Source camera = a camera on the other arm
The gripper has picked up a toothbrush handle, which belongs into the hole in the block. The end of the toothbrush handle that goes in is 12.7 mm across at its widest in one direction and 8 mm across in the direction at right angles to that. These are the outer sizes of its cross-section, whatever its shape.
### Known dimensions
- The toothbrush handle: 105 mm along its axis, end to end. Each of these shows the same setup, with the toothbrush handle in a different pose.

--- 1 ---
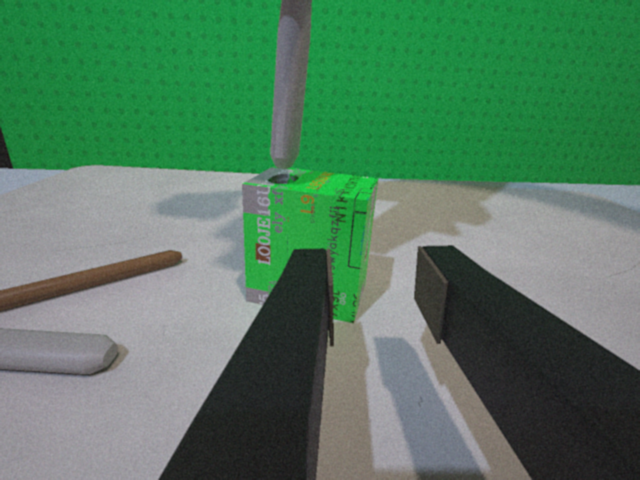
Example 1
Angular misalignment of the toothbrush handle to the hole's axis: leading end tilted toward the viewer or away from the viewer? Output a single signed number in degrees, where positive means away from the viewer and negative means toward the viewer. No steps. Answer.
3
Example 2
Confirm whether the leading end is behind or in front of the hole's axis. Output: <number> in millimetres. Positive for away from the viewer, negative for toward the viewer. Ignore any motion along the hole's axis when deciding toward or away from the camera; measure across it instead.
-5.8
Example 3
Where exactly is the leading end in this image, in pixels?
(284, 165)
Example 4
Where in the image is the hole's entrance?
(283, 178)
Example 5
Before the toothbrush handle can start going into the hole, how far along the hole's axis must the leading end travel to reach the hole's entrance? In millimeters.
6.1 mm

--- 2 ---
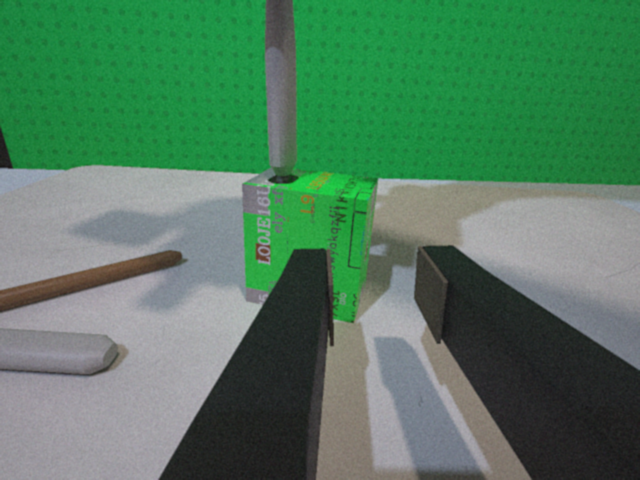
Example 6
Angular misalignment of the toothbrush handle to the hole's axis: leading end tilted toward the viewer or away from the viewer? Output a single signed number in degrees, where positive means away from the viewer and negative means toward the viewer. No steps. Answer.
2
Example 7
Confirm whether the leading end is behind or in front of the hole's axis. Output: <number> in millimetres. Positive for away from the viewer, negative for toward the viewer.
1.7
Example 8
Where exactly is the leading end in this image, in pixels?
(283, 173)
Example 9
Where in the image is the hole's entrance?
(283, 178)
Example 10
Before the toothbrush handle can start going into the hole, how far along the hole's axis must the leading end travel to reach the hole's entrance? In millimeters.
1.7 mm
